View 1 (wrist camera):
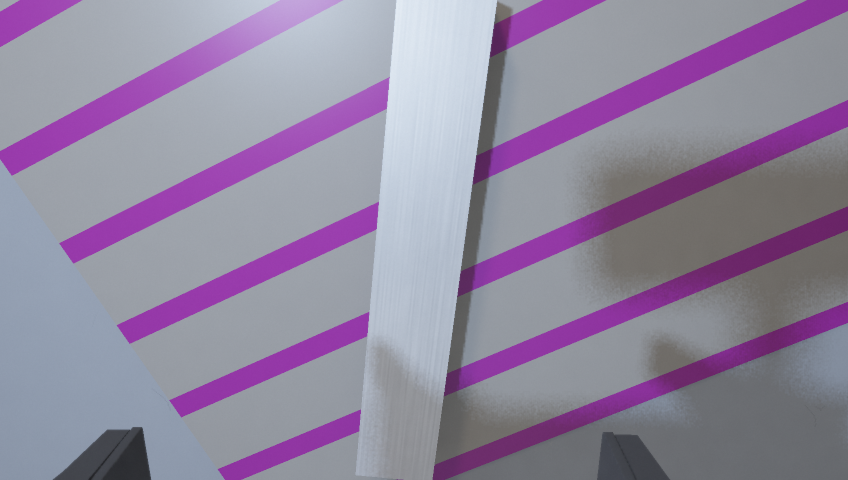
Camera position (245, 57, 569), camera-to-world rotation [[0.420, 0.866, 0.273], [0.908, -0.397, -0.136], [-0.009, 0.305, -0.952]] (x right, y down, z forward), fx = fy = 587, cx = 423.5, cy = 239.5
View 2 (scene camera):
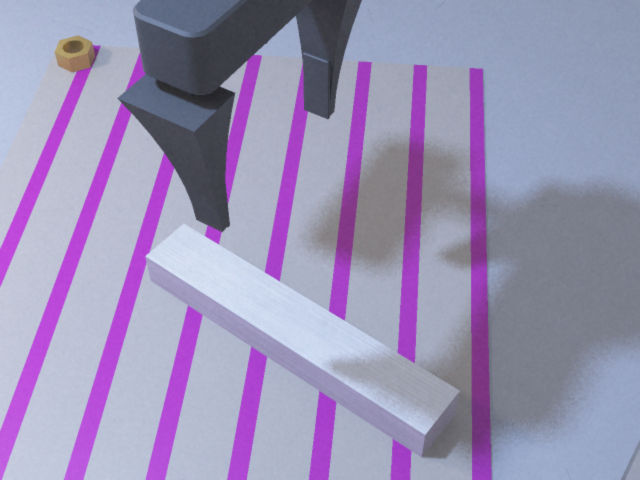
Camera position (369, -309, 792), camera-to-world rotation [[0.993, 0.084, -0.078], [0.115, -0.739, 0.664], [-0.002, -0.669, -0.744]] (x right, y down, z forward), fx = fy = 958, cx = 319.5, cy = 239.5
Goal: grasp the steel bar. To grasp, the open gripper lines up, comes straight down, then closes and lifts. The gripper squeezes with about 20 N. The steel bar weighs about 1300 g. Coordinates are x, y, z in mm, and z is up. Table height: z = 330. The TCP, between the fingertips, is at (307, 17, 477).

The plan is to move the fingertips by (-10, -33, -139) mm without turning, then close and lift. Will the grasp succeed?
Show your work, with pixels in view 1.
Open fingertips: (222, 246) and (424, 248)
Their height above the table: 8 mm
Way in: a finger hits the steel bar at (425, 243).
Answer: No

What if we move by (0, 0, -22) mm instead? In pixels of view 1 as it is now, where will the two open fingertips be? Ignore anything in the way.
(194, 393) and (570, 396)

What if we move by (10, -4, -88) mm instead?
(275, 312) and (525, 315)
